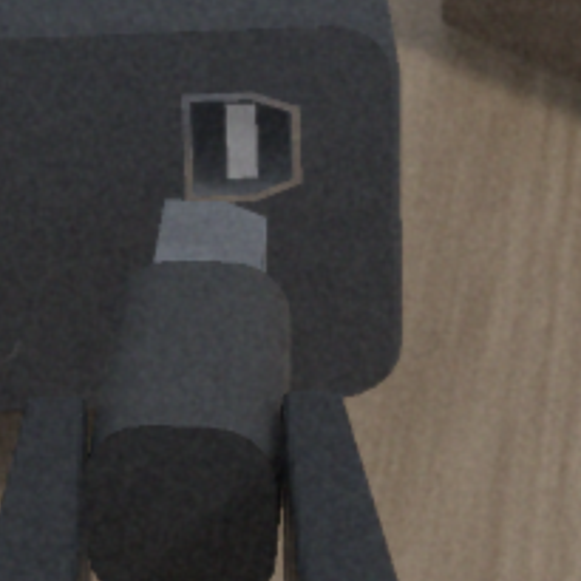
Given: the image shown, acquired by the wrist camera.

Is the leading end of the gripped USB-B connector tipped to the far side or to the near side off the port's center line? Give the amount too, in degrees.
5 degrees to the far side
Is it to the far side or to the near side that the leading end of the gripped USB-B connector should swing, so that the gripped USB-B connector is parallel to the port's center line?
Near side
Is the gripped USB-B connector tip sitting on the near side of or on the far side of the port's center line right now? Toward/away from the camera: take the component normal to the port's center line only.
Far side
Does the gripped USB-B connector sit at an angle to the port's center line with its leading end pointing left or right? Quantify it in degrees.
5 degrees right
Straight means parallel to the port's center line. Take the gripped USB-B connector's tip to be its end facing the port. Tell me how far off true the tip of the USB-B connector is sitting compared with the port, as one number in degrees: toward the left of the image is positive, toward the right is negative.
-5°
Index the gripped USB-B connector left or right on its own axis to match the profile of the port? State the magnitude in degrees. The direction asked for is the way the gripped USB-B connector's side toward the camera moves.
1 degree left
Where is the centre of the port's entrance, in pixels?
(242, 147)
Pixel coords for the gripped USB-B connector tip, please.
(216, 249)
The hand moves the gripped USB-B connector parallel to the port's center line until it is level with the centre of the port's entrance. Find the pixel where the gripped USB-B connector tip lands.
(213, 183)
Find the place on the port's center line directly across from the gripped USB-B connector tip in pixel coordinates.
(246, 212)
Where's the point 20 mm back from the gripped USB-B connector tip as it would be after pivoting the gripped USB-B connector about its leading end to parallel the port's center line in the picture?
(224, 432)
